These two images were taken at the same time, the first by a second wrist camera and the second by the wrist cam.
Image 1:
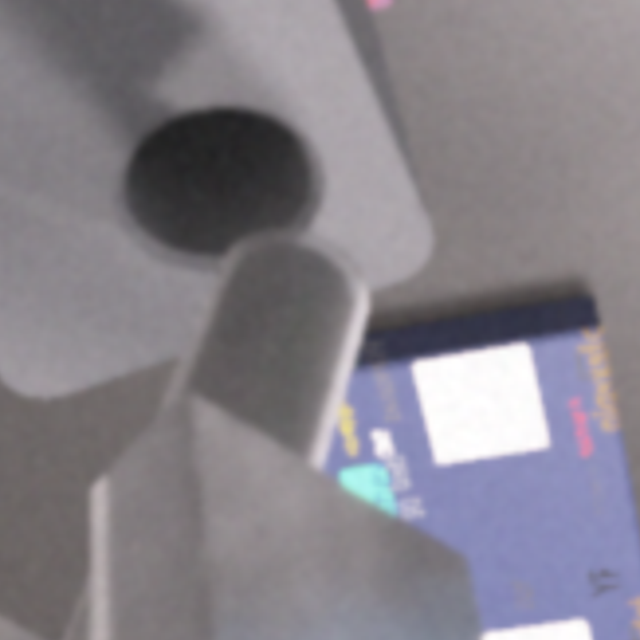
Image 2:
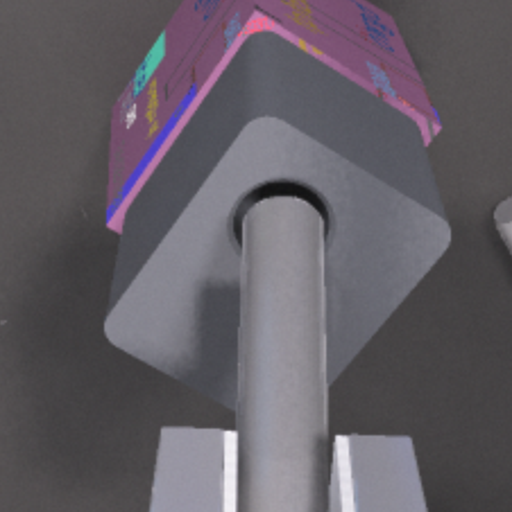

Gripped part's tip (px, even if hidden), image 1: [292, 291]
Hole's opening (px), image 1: [218, 189]
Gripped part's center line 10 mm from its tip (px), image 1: [271, 350]
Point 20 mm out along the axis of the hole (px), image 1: [246, 356]
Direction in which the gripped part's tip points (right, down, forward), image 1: [0.27, -0.37, 0.89]
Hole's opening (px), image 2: [281, 227]
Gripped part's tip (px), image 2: [282, 220]
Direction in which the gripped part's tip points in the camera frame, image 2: [0.06, -0.76, 0.65]
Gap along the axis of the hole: 9.0 mm
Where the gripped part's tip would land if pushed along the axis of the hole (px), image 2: [281, 193]
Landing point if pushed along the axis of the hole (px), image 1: [278, 219]
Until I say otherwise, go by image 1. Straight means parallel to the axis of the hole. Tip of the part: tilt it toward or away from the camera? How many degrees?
Toward, 16°
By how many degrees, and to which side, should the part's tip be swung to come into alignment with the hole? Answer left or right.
14 degrees, left
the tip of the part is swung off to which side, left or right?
right
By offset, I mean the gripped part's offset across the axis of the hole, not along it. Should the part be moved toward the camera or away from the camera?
toward the camera
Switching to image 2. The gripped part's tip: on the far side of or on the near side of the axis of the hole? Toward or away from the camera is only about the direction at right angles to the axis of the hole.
Near side
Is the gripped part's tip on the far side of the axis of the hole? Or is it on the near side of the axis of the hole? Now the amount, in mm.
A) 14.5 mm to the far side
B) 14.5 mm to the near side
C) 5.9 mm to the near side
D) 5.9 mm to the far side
C
